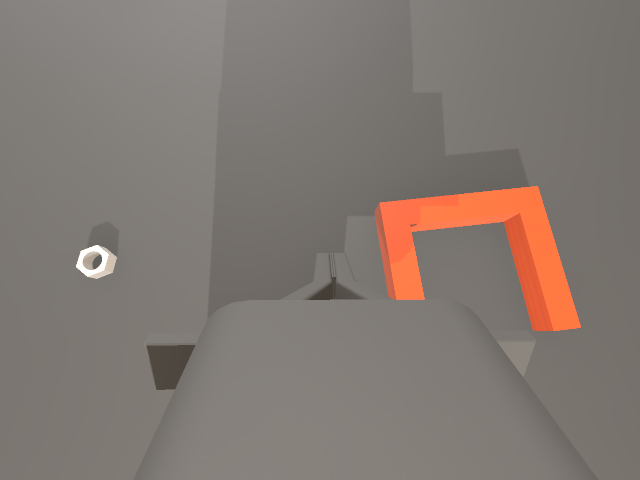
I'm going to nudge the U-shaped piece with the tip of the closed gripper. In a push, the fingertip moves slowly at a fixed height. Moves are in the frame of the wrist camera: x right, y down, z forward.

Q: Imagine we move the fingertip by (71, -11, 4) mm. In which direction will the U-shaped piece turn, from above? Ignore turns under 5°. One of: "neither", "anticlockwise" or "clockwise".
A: neither

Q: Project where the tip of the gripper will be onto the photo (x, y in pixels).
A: (454, 246)
